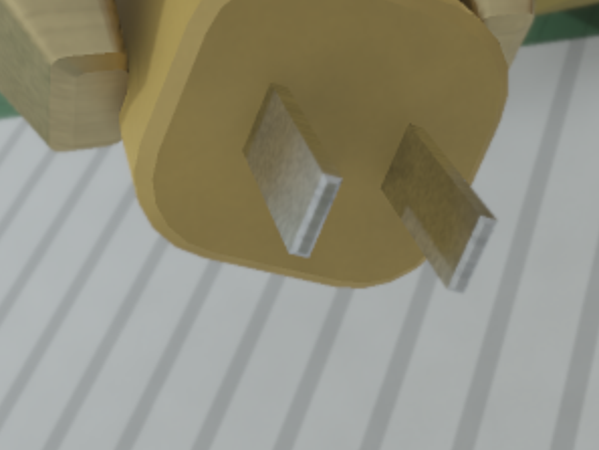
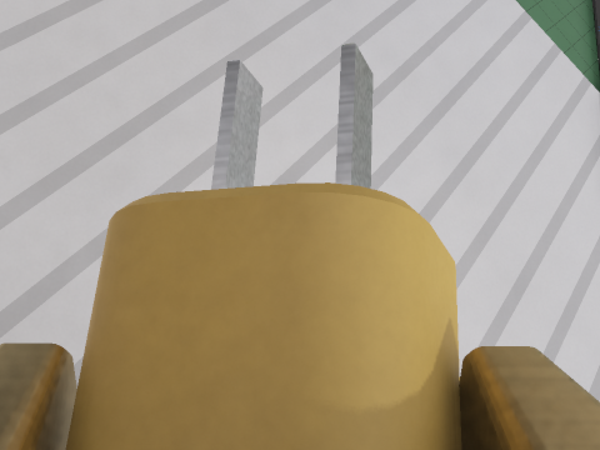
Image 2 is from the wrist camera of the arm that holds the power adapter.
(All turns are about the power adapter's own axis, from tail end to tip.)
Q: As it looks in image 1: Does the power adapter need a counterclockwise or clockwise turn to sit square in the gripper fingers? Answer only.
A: counterclockwise

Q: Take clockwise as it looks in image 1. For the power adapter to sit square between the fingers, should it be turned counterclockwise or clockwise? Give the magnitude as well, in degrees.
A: counterclockwise, 23°
